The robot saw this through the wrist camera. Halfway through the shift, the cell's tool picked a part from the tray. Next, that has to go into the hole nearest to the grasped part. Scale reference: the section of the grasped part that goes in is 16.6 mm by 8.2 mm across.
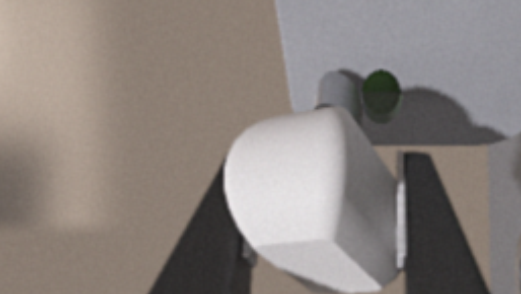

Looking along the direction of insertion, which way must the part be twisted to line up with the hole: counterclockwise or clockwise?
clockwise
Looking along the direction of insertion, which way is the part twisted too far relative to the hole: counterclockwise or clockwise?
counterclockwise
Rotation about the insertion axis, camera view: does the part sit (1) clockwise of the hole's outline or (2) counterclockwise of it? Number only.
2
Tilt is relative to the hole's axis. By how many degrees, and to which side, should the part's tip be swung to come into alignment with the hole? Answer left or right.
3 degrees, left
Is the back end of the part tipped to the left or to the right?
left
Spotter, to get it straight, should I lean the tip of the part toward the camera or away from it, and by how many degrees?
Away from the camera, 9°
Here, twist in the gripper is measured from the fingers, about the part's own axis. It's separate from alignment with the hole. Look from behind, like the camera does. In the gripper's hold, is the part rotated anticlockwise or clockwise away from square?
It's rotated anticlockwise by 20 degrees.
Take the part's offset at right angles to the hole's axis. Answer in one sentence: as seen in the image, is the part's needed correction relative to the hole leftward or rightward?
Its needed correction is rightward.
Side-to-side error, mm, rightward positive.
-9.0 mm
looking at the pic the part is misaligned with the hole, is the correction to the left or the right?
to the right
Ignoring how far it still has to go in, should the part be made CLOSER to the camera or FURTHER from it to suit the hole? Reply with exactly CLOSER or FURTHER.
FURTHER
